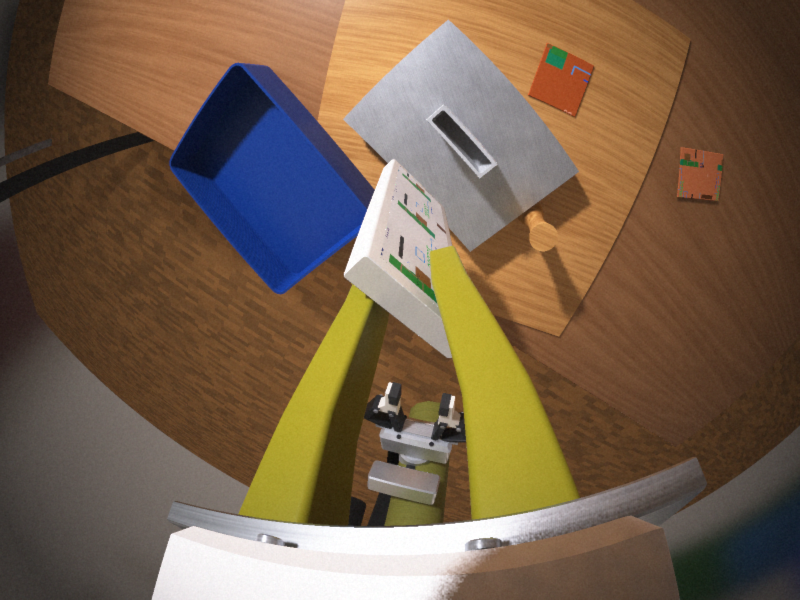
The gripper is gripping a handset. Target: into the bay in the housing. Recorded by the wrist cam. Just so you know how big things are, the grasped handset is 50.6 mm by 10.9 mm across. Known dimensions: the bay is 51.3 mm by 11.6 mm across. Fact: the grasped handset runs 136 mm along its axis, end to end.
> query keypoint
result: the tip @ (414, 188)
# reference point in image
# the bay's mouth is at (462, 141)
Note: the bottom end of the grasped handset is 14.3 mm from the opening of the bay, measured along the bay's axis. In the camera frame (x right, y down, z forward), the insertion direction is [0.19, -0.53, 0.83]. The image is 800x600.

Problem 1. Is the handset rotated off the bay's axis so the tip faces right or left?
Left
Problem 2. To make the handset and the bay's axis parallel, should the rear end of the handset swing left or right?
Left
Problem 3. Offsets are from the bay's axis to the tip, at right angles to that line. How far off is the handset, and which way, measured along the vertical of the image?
33 mm toward the bottom
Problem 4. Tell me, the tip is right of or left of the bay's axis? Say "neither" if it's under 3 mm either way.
Left
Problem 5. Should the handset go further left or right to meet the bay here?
right
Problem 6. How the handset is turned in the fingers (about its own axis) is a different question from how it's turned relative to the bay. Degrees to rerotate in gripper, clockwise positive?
+28°
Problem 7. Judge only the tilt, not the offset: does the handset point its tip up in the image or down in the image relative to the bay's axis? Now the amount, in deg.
Up, 4 degrees
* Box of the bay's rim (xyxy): [430, 109, 492, 174]
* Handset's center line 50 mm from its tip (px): (414, 215)
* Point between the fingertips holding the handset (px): (409, 272)
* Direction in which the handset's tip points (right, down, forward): [0.04, -0.59, 0.81]
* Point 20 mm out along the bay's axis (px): (462, 144)
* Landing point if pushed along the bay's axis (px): (417, 184)
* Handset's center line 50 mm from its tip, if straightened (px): (401, 209)
